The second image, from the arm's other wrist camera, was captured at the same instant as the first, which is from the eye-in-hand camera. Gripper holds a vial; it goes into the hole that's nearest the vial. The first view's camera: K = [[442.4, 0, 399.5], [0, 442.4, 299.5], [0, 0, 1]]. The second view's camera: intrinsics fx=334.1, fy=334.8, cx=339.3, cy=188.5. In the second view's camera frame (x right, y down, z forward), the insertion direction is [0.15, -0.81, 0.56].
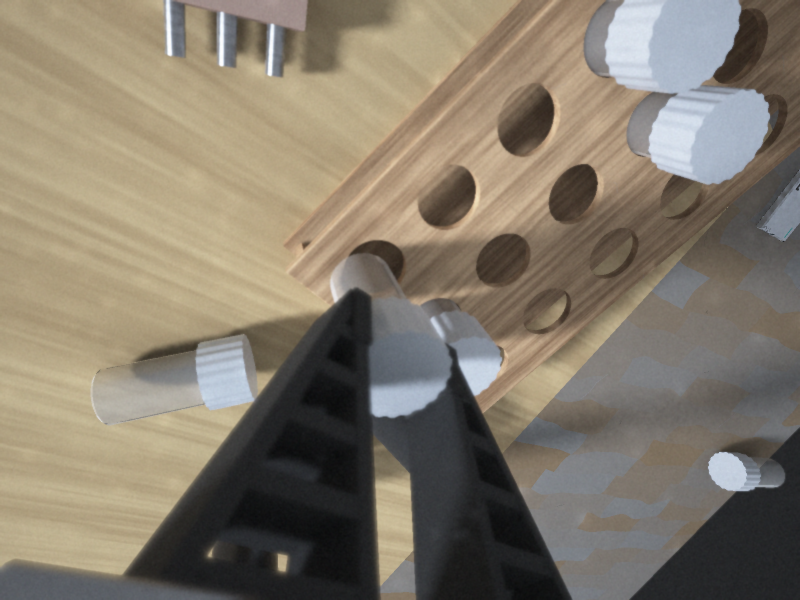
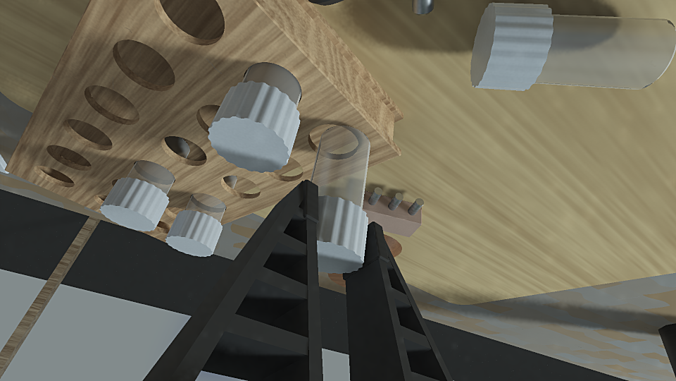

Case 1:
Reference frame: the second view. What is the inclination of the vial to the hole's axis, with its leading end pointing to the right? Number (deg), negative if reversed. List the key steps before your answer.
Leading end at (345, 142)
30 mm back along its center line: (332, 209)
If it were straight, that would be at (332, 209)
The difference has a component of 0.0 px to the left
At about 3.06 px/mm, that's 0.0 / 3.06 = 0.0 mm
Its rear end leans asin(0.0 / 30) = 0° that way
Answer: 0

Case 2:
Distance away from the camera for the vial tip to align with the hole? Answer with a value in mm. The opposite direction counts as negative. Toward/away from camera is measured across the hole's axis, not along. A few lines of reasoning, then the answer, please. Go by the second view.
The second view: leading end at (345, 142), hole at (333, 143)
The first view: leading end at (360, 280), hole at (375, 269)
Let g be the gap along the axis, d the offset away from the second view's camera, and s the offset to the right in the second view
s ≈ 4.5 mm
In the second view it looks -1.3 mm out along the axis: 0.75 g + 0.66 d - 0.02 s = -1.3
In the first view it looks 0.9 mm out along the axis: 0.47 g - 0.77 d - 0.42 s = 0.9
Solving: g = 1.0 mm, d = -3.0 mm
Answer: 3.0

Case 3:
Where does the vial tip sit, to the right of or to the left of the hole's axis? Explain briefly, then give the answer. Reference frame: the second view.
Leading end at (345, 142), hole at (333, 143)
Gap along the axis ≈ 1.0 mm
Pushed straight in, it lands at (345, 140)
Its miss has a component of 11.8 px to the right
Scale that way ≈ 2.61 px/mm
Offset = 11.8 / 2.61 = 4.5 mm
Answer: Right

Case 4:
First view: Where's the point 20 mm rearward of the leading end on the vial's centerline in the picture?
(374, 313)

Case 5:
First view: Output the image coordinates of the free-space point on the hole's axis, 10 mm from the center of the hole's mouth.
(382, 284)

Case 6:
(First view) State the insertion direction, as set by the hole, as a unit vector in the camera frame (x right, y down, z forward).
[-0.26, -0.48, 0.84]

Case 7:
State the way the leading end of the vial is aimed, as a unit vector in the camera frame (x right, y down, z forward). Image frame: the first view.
[-0.26, -0.48, 0.84]

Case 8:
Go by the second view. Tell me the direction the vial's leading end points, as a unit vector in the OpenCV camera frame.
[0.15, -0.81, 0.56]

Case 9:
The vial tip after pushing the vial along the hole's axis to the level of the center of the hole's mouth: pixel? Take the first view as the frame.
(360, 278)

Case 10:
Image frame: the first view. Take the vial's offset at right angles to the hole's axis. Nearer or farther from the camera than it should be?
farther

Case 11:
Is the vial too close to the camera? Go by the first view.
No.

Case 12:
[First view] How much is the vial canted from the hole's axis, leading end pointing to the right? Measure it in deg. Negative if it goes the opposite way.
0
